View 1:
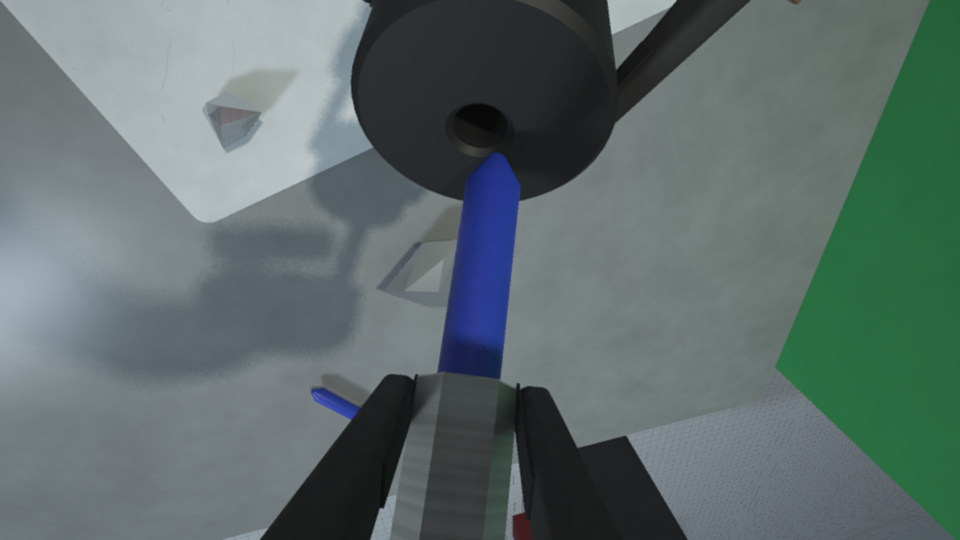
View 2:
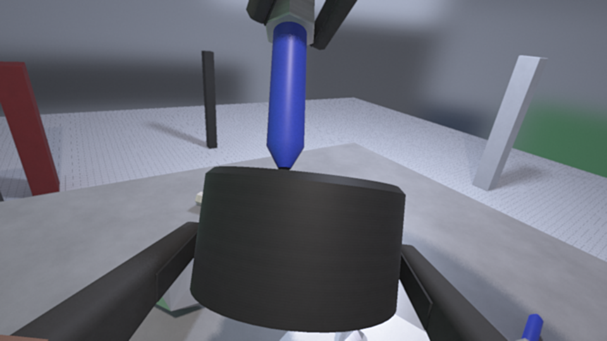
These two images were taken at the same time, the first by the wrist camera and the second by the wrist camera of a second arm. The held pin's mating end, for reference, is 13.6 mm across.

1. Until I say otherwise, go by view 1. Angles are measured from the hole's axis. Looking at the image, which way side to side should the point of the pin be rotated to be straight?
Left
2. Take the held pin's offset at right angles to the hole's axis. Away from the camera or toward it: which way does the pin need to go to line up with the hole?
toward
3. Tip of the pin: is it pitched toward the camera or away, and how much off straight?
Toward, 12°
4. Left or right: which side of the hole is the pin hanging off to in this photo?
right
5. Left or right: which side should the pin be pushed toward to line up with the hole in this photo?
left
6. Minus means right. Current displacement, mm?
-4.9 mm
